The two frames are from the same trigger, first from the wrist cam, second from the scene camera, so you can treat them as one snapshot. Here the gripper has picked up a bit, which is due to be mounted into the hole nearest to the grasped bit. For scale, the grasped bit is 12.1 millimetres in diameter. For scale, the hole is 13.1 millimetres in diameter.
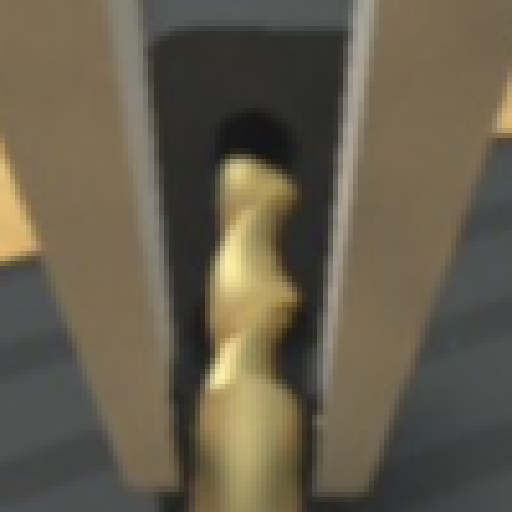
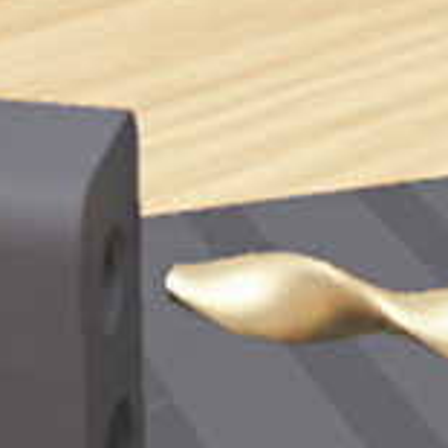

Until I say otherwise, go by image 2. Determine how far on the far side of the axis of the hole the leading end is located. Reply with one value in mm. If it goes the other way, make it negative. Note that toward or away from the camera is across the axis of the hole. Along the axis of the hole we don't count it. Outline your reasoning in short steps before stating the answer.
Image 2: leading end at (177, 284), hole at (112, 279)
Image 1: leading end at (258, 183), hole at (254, 158)
Let g be the gap along the axis, d the offset away from image 2's camera, and s the offset downward in image 2
s ≈ -0.1 mm
In image 2 it looks 8.8 mm out along the axis: 0.98 g + 0.2 d = 8.8
In image 1 it looks 0.2 mm across the axis (right is positive): 0.83 d - 0.56 s = 0.2
Solving: g = 8.9 mm, d = 0.2 mm
Answer: 0.2

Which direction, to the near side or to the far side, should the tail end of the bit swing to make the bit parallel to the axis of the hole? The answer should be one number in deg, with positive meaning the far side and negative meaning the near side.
3

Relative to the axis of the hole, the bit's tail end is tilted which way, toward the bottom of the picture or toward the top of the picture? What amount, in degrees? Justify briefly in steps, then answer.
Leading end at (177, 284)
30 mm back along its center line: (396, 314)
If it were straight, that would be at (398, 303)
The difference has a component of 11.1 px toward the bottom of the picture
At about 7.59 px/mm, that's 11.1 / 7.59 = 1.5 mm
Its tail end leans asin(1.5 / 30) = 3° that way, so its leading end points toward the top of the picture
Answer: 3° down
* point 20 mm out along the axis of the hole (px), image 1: (261, 216)
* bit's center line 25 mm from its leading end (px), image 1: (255, 265)
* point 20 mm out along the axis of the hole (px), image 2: (258, 291)
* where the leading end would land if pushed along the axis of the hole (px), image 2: (113, 278)
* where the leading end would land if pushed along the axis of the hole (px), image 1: (256, 158)
